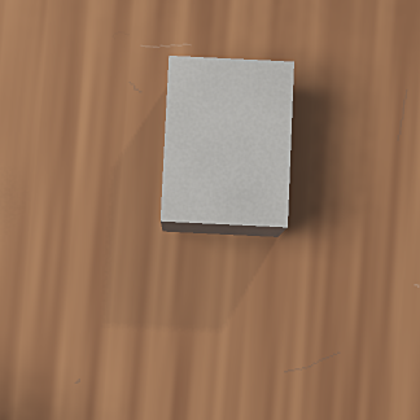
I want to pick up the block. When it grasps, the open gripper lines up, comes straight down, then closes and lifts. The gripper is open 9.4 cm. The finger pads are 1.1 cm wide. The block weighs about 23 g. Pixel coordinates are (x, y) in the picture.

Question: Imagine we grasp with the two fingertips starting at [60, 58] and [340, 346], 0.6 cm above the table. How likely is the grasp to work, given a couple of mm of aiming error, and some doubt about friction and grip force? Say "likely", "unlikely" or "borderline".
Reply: borderline
